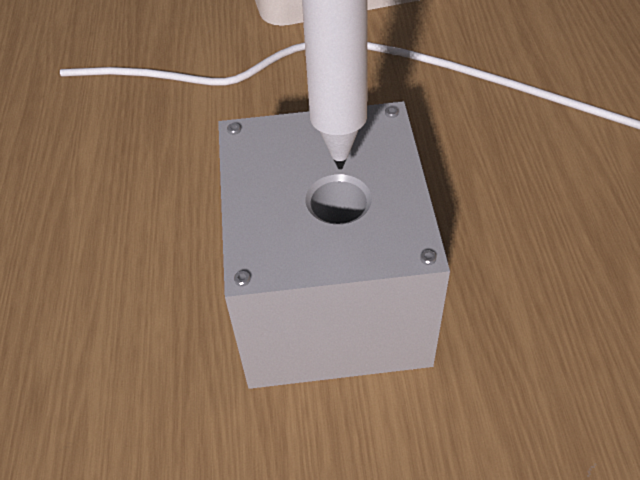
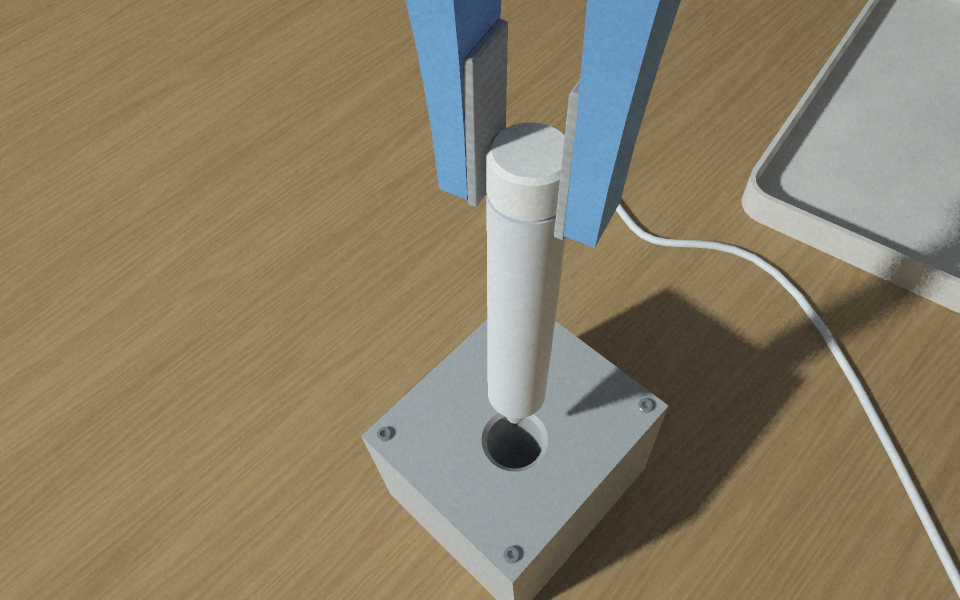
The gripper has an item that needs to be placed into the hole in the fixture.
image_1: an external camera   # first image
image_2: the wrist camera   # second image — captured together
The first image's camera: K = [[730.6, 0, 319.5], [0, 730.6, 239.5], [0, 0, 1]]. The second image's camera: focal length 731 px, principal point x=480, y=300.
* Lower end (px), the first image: x=340, y=167
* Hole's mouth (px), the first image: x=338, y=198
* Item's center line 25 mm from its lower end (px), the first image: x=338, y=103
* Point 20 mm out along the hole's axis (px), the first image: x=337, y=155
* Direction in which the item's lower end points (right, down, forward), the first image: [0.05, 0.66, 0.75]
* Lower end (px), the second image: x=514, y=423
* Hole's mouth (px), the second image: x=514, y=439
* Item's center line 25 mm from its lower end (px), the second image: x=517, y=384
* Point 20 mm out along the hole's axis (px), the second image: x=513, y=414
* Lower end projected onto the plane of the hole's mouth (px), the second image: x=515, y=442
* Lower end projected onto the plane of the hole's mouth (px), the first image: x=341, y=199

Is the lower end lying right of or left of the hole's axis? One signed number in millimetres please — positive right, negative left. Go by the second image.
0.2

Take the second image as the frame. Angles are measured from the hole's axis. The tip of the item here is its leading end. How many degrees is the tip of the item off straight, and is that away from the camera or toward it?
2.6°, toward the camera

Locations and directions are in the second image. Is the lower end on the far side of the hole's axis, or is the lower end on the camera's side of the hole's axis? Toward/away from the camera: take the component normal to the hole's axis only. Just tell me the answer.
Camera's side

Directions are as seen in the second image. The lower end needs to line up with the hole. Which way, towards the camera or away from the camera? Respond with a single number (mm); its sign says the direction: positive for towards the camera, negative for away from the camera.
-0.9

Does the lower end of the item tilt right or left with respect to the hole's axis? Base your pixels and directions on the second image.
Left

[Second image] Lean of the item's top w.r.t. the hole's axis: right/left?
Right
